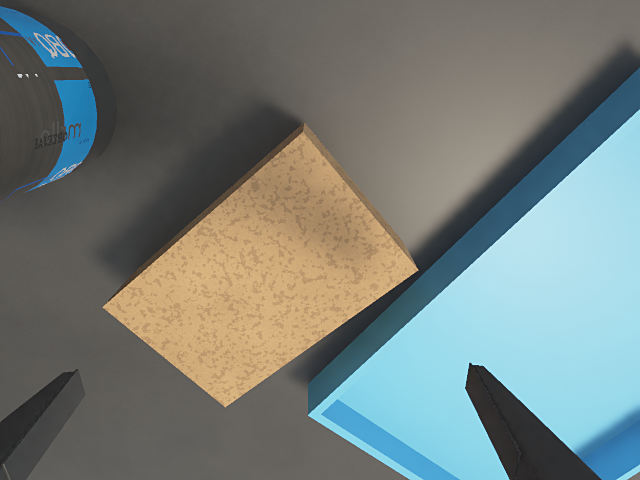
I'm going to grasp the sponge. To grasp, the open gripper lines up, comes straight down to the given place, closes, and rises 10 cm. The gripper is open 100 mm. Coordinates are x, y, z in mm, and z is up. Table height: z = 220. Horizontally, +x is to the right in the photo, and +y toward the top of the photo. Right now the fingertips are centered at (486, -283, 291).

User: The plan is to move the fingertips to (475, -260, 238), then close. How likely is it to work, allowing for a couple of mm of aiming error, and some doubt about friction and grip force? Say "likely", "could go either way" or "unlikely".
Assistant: unlikely

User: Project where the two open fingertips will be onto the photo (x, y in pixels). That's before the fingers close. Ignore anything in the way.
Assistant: (114, 226) and (394, 223)

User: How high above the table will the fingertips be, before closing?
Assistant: 18 mm
